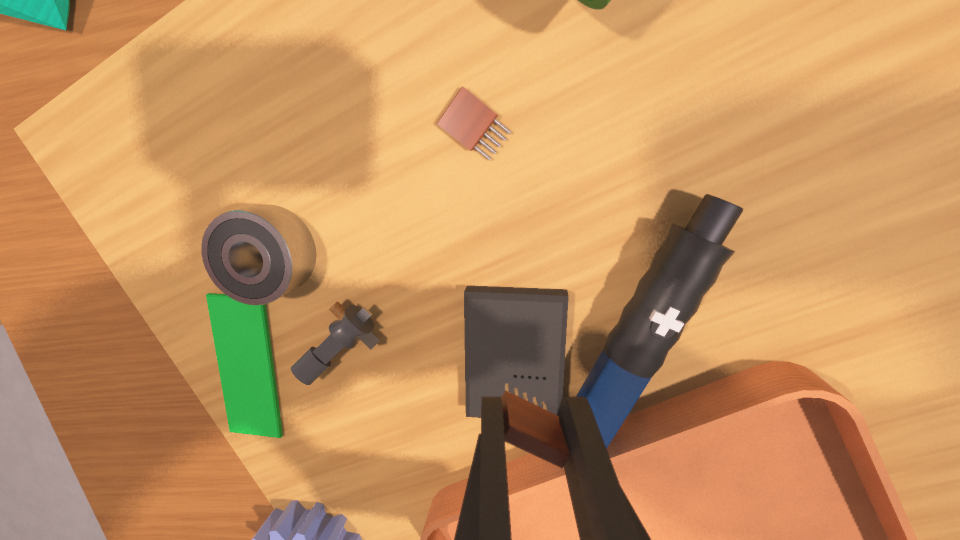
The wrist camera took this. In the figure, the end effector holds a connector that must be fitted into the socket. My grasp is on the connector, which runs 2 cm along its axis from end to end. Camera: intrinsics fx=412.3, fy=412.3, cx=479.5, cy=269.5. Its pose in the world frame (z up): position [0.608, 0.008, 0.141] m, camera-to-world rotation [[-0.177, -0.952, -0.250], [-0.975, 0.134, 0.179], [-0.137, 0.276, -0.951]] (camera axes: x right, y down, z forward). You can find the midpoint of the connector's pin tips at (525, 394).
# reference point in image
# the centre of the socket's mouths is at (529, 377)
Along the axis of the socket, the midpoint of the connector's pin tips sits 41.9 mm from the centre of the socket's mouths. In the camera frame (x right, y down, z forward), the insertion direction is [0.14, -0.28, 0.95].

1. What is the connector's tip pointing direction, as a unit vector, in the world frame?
[-0.03, 0.15, -0.99]

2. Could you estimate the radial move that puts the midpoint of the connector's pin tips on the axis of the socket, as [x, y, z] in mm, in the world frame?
[-20.0, 2.8, 0.0]

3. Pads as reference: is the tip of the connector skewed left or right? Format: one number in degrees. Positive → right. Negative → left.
0

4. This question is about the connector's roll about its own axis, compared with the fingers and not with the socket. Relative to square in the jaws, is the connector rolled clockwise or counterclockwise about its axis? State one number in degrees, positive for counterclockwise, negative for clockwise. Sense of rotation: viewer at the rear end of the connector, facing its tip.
-28

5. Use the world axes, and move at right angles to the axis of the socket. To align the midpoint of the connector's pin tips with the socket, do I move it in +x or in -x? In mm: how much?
20.0 mm -x

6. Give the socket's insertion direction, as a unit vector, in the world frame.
[0.00, 0.00, -1.00]

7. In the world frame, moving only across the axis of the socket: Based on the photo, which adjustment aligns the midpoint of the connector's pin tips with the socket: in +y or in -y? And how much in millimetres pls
2.8 mm +y

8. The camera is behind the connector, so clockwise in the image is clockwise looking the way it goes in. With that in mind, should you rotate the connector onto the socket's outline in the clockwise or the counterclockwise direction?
Rotate it in the counterclockwise direction.

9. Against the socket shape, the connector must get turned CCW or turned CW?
CCW

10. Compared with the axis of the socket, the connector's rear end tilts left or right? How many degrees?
8° right

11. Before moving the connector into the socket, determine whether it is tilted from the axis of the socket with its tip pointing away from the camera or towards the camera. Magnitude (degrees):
4° away

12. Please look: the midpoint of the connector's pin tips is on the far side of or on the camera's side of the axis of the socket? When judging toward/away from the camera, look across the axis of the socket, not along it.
camera's side
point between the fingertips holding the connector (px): (529, 410)
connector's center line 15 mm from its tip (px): (533, 431)
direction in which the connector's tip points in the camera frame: [0.00, -0.22, 0.98]
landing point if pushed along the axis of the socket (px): (529, 324)
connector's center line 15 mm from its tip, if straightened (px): (522, 435)
